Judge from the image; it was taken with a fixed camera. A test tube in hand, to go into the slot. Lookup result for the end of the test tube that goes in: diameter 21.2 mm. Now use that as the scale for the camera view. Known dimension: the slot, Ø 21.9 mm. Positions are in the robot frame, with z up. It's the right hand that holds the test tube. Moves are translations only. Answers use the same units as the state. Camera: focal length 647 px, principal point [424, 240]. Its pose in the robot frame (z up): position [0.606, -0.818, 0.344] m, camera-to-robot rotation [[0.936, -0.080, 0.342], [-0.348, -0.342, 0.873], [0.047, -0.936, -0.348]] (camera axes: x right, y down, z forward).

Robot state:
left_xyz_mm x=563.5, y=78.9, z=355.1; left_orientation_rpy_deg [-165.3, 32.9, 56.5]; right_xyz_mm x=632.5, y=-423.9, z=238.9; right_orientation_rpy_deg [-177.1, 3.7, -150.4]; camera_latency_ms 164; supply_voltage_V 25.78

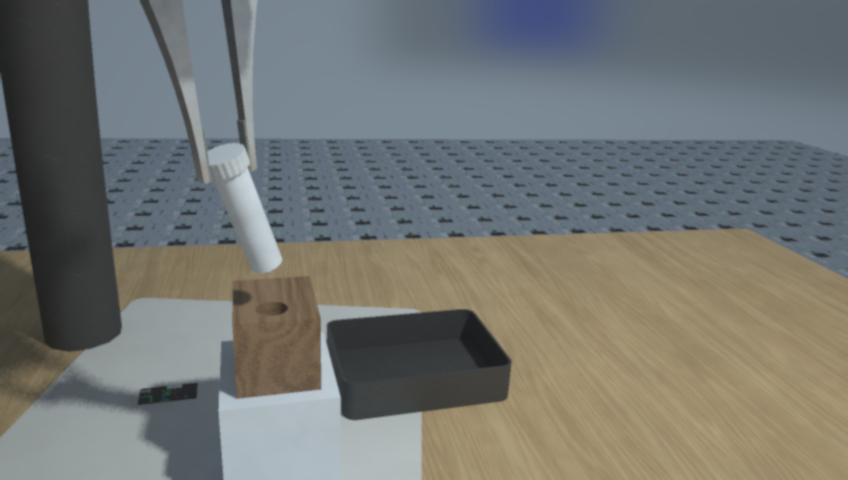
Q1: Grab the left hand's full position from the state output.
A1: x=563.5, y=78.9, z=355.1

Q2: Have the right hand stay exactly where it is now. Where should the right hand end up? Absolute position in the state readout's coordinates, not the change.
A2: x=632.5, y=-423.9, z=238.9
